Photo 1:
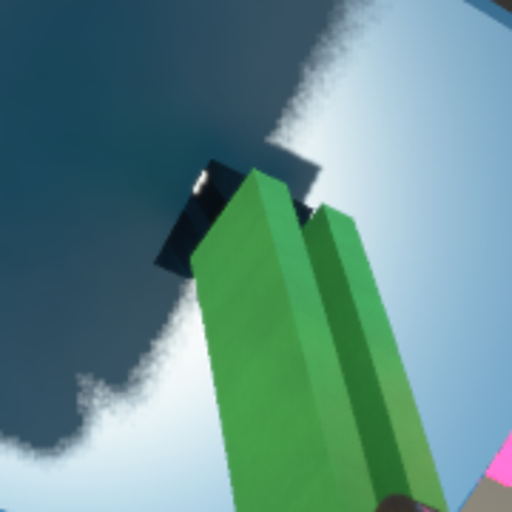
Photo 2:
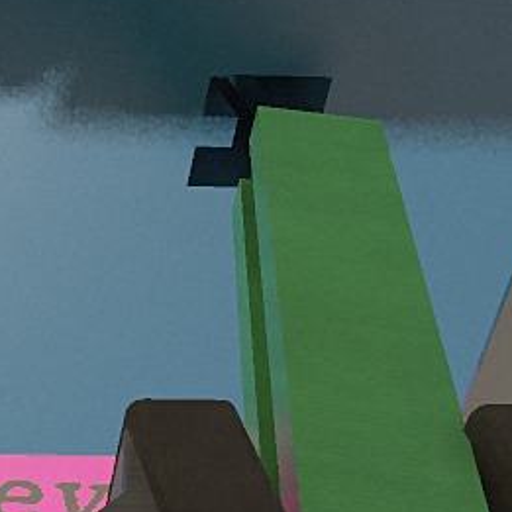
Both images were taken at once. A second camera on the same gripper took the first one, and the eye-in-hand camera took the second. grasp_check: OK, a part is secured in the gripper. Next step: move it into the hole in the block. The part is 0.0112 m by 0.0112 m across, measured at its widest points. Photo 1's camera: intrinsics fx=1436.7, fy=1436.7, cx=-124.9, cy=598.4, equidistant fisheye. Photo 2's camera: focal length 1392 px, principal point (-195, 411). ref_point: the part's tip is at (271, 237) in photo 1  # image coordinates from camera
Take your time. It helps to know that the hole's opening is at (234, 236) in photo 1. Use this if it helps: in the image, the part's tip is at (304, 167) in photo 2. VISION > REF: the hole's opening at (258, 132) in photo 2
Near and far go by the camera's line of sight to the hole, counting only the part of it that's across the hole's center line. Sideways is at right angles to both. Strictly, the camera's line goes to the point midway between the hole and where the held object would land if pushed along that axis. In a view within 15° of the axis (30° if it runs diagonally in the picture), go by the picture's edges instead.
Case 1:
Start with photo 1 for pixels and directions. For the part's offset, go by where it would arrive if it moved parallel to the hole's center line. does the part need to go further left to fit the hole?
yes

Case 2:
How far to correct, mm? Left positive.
1.8 mm

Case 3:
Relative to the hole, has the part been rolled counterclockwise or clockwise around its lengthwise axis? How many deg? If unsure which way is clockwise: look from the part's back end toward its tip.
0 degrees

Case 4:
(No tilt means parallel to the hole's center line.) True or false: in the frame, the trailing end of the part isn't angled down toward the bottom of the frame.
False

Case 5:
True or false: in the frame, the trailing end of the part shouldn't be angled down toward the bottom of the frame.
True

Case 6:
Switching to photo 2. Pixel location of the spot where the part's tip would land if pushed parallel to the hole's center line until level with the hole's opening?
(284, 140)

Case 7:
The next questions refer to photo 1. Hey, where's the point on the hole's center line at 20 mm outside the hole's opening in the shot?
(292, 322)

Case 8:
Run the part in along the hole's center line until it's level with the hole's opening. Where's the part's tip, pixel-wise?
(254, 214)

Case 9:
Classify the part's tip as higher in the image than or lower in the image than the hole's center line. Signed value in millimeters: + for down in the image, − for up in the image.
-2.3

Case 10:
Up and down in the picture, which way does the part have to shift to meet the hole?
Down

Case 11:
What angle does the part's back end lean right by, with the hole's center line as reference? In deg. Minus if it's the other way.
-5

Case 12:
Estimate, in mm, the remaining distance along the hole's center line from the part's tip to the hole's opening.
6.1 mm

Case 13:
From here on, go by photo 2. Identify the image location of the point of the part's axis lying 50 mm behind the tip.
(354, 486)

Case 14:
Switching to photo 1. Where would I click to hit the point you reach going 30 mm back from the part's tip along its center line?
(328, 459)
